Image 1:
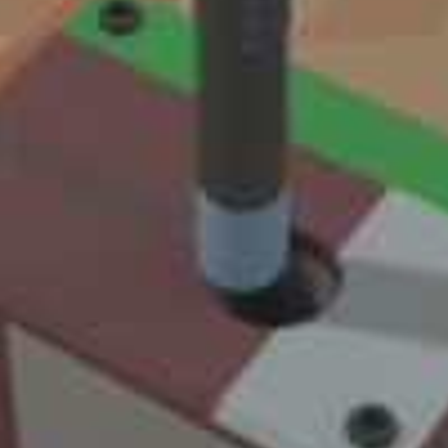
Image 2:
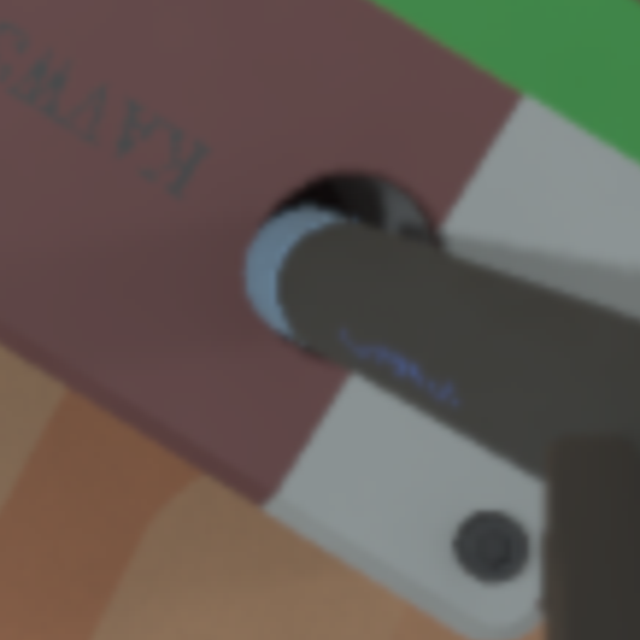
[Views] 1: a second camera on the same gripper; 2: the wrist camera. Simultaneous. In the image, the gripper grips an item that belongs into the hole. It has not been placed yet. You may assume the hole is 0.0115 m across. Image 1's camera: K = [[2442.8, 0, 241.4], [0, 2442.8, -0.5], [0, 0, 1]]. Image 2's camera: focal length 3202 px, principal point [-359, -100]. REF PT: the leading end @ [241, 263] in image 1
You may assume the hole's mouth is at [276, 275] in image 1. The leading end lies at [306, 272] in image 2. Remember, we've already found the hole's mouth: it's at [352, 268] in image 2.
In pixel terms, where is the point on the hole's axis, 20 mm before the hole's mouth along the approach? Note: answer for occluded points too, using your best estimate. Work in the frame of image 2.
[424, 298]
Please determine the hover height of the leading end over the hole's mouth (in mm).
1.7 mm
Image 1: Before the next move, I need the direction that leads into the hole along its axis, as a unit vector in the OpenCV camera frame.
[0.00, 0.71, 0.70]
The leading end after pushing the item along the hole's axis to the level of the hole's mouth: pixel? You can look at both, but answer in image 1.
[241, 275]
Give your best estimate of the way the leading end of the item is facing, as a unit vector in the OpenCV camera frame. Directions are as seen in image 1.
[0.00, 0.71, 0.70]
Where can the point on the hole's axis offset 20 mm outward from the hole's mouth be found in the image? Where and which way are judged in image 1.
[278, 123]
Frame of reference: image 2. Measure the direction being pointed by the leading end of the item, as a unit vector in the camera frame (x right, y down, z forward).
[0.02, 0.03, 1.00]
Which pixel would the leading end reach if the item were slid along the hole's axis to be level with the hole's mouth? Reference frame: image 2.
[301, 269]
